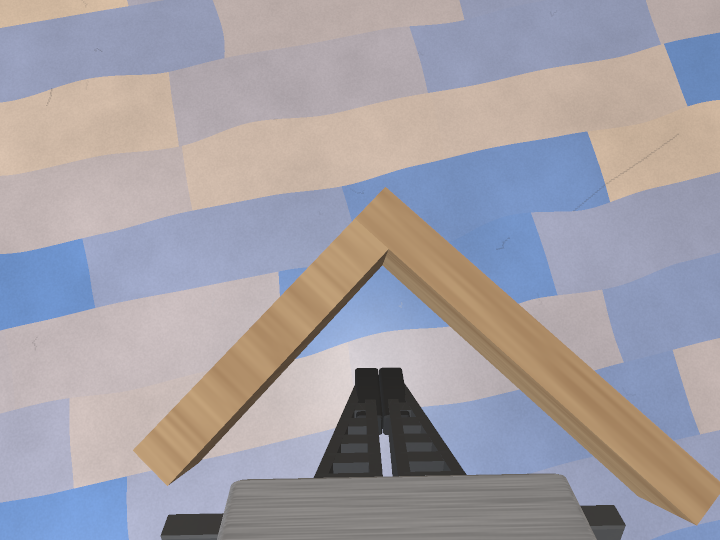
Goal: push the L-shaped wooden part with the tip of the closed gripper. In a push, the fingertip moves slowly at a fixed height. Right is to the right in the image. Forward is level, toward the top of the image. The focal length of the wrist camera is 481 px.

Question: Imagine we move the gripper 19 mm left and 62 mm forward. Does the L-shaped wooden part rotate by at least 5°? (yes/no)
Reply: yes

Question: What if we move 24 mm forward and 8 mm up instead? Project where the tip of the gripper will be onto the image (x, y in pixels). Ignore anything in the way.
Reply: [379, 302]

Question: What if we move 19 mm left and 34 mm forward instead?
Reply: [324, 277]
